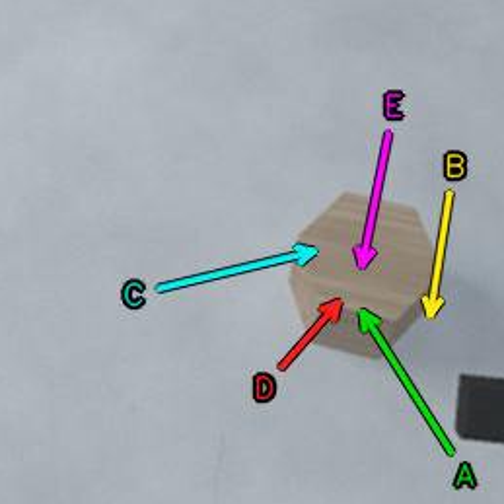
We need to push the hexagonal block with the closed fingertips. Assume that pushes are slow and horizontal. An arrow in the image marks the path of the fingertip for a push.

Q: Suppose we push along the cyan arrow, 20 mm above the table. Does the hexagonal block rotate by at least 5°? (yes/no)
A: yes
